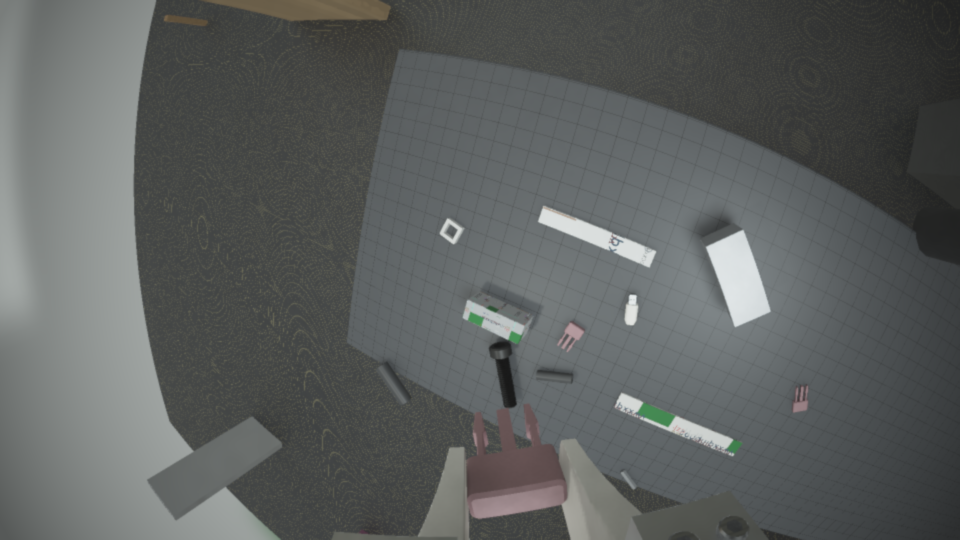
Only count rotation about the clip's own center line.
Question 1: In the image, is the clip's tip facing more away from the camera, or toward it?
away
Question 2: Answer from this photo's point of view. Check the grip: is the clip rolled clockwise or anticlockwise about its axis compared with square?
anticlockwise
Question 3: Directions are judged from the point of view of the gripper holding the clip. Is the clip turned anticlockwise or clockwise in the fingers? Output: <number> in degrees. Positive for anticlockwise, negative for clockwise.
7
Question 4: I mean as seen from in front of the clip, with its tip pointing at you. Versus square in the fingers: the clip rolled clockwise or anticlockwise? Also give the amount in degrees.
7° clockwise
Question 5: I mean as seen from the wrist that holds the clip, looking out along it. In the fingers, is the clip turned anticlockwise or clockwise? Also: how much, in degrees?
7° anticlockwise
